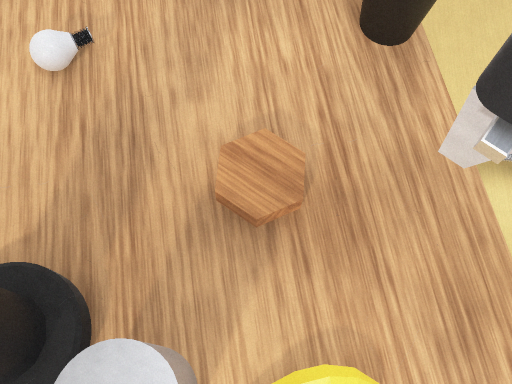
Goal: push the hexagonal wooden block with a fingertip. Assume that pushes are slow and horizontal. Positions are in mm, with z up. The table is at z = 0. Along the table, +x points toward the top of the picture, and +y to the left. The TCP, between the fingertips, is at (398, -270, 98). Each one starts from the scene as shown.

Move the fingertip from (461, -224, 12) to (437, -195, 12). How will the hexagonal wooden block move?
It slides along with almost no turn.

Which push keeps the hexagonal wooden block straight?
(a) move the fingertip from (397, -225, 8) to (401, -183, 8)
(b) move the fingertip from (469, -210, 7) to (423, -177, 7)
(b)

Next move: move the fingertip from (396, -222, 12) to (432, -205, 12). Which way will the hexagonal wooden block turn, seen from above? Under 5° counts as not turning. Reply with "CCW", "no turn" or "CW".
CCW
